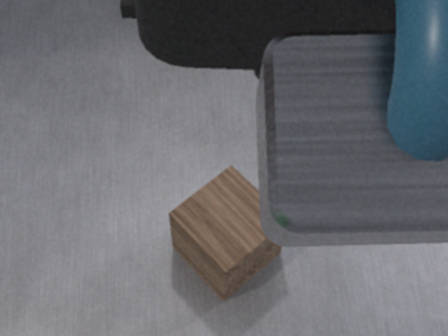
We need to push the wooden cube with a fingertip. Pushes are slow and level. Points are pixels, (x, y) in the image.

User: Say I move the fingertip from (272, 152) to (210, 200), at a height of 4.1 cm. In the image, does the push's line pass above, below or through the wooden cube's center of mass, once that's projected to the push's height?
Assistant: Above it

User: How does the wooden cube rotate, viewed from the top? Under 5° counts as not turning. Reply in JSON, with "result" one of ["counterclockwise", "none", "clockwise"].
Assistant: {"result": "counterclockwise"}
